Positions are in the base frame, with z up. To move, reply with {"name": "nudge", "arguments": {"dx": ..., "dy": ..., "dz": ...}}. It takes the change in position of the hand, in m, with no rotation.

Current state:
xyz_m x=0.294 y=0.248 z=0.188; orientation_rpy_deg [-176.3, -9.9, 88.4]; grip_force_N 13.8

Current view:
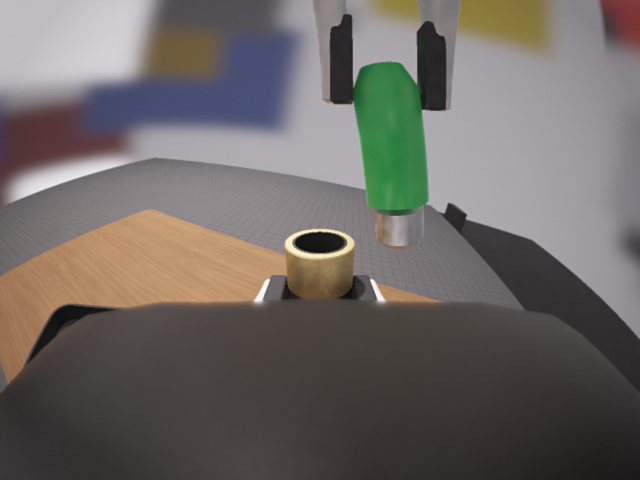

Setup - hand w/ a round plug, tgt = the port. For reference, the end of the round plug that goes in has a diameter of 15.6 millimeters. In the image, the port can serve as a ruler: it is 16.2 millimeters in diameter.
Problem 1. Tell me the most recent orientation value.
[-176.3, -9.9, 88.4]

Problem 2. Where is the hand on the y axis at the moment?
0.248

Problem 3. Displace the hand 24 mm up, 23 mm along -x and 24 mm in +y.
{"name": "nudge", "arguments": {"dx": -0.023, "dy": 0.024, "dz": 0.024}}
